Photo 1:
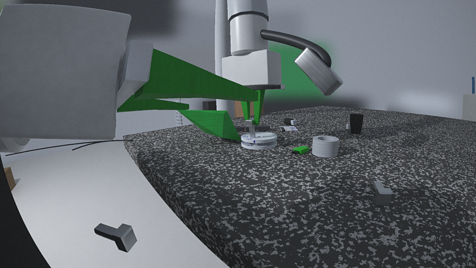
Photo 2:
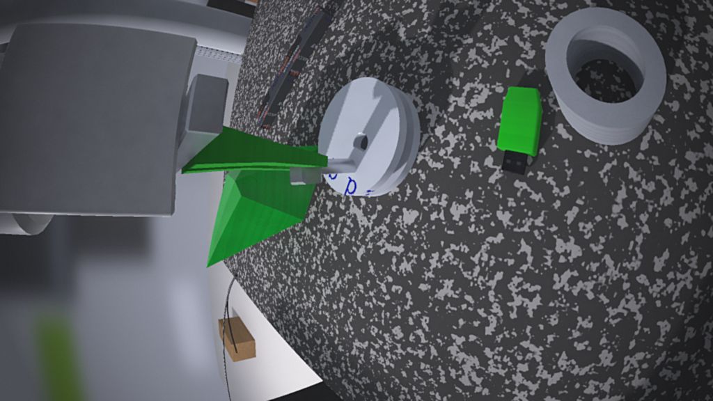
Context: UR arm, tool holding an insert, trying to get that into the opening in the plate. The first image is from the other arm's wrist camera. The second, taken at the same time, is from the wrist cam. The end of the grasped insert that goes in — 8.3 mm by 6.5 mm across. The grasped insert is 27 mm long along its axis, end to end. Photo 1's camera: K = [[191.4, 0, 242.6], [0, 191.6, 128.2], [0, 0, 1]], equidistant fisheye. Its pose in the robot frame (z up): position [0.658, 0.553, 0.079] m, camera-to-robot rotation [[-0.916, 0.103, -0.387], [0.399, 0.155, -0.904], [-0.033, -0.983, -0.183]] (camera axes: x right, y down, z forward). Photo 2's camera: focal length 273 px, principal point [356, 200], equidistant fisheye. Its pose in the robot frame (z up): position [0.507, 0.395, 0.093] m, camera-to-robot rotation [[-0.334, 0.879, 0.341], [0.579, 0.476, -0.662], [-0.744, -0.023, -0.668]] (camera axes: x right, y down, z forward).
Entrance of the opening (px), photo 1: [260, 136]
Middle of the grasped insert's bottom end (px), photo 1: [252, 137]
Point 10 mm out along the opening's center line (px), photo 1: [260, 130]
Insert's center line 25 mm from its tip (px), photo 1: [251, 120]
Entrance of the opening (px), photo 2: [360, 143]
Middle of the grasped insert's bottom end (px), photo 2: [349, 167]
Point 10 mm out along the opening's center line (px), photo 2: [342, 139]
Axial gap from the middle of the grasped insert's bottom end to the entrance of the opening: 0.000 m
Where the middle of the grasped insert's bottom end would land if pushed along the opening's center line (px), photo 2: [350, 167]
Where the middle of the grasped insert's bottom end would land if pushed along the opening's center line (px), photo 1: [252, 137]

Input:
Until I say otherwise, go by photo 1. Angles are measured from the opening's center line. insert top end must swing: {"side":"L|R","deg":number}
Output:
{"side":"R","deg":5}

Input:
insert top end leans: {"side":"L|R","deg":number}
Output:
{"side":"L","deg":5}

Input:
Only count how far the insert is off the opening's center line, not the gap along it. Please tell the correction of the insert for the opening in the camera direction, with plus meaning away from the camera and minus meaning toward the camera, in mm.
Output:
+5 mm

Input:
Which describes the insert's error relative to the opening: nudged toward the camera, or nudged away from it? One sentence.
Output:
It's nudged toward the camera.

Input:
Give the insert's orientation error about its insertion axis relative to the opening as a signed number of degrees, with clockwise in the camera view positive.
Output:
-27°

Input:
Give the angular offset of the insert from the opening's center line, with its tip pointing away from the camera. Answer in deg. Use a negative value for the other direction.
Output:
6

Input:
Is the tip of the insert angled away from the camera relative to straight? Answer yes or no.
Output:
yes
